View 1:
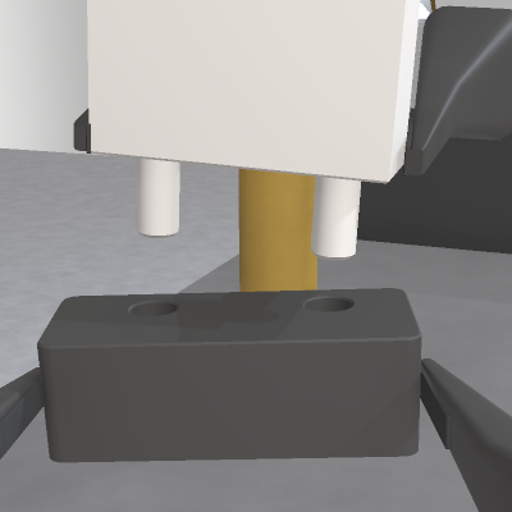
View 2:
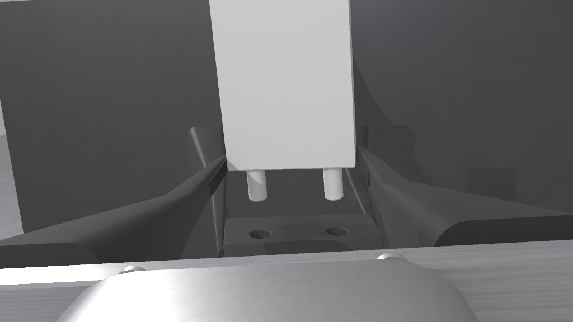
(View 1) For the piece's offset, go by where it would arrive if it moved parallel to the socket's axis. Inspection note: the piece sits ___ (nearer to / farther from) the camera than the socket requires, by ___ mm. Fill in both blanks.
Nearer to, 4.6 mm

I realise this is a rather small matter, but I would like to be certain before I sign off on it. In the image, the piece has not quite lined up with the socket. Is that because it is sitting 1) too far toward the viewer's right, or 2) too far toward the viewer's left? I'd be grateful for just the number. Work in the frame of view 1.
1

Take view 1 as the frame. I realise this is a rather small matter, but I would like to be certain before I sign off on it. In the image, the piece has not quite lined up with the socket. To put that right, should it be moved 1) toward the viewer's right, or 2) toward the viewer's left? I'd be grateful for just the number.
2

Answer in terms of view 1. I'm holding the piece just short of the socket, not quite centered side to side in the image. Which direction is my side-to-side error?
Rightward.

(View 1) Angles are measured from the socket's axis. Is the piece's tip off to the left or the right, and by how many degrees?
The left, 4°

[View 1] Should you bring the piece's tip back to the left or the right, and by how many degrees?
The right, 4°
